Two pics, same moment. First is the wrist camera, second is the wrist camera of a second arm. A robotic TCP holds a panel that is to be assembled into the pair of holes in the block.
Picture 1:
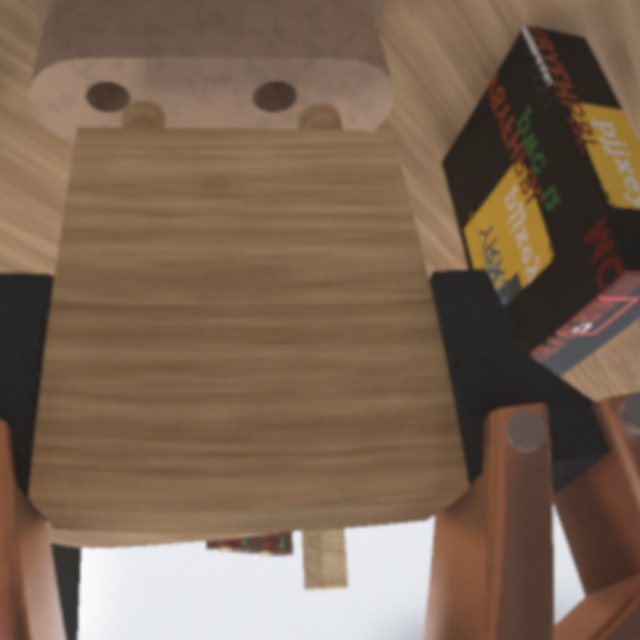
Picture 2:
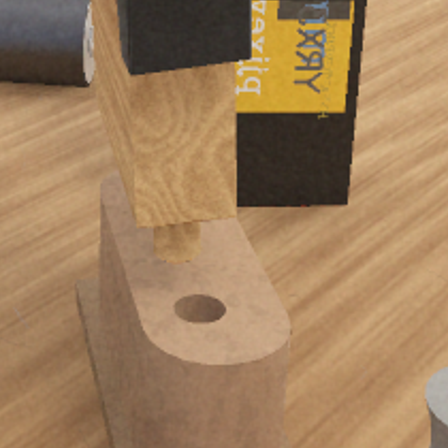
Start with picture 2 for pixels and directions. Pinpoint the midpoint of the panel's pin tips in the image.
(161, 209)

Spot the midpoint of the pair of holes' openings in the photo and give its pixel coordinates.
(179, 260)

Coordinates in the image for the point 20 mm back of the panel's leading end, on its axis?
(156, 93)

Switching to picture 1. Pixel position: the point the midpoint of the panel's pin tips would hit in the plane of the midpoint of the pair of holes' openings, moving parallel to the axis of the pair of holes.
(230, 89)

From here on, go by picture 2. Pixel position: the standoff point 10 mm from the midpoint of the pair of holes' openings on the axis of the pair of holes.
(181, 203)

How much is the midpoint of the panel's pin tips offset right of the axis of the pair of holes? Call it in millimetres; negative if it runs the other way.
-3.1

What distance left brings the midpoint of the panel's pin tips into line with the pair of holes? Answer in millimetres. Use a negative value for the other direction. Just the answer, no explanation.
-3.1

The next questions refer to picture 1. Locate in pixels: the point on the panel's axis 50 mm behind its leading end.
(246, 416)

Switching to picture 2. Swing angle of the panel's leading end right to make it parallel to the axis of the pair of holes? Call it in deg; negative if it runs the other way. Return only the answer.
-3

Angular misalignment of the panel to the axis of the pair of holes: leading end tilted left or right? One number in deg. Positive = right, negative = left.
3

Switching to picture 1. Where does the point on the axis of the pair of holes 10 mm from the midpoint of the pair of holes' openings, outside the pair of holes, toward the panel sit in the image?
(191, 142)

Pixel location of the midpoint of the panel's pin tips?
(231, 115)

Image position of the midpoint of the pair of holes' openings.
(191, 97)

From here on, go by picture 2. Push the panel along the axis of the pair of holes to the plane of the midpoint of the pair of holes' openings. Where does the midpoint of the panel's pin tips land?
(160, 240)

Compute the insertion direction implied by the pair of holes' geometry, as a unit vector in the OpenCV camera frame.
[-0.03, 0.93, 0.37]

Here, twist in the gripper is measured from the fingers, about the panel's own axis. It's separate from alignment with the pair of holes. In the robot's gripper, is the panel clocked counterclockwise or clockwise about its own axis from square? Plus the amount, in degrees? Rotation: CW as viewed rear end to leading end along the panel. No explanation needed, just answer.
clockwise, 1°

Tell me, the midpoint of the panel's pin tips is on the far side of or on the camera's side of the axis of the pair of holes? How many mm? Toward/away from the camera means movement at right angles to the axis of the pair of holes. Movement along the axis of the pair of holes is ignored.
far side, 5.9 mm

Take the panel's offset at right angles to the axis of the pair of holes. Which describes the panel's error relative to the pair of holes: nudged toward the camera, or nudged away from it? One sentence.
It's nudged away from the camera.

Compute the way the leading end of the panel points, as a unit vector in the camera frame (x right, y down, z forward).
[0.03, 0.93, 0.38]

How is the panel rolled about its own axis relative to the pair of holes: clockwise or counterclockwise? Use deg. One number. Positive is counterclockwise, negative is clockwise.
-1

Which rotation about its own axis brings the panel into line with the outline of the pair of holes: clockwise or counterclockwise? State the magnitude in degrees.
counterclockwise, 1°

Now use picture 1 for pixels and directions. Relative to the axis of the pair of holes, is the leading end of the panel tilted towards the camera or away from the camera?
away

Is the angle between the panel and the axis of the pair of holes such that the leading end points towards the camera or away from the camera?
away
